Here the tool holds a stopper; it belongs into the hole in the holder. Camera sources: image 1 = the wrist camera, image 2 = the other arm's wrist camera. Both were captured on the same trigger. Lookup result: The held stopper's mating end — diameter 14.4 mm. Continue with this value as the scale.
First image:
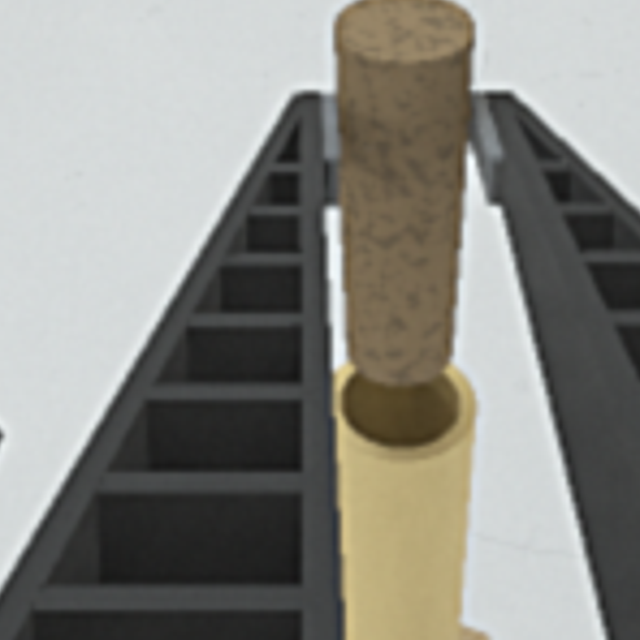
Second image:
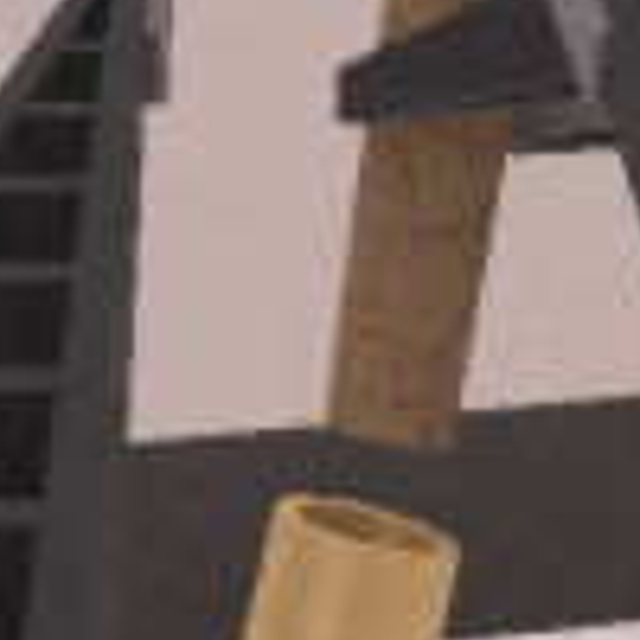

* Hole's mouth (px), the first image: (400, 402)
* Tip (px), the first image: (399, 348)
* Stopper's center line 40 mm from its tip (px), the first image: (403, 66)
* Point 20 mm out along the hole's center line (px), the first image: (404, 285)
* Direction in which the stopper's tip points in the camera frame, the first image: [0.02, 0.86, 0.51]
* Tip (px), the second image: (387, 436)
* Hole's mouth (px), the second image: (368, 527)
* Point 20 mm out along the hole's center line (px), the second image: (414, 334)
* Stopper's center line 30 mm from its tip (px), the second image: (435, 141)
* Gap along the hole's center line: 9 mm
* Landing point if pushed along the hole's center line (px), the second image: (366, 527)
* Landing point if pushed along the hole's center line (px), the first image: (397, 402)
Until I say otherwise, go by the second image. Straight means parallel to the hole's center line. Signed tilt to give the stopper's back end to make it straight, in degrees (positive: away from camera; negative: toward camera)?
-4°
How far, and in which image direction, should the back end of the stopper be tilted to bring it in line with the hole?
4° to the right
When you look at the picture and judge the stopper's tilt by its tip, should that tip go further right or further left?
The tip should go further left.
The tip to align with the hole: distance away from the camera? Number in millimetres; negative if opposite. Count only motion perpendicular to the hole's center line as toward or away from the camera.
0
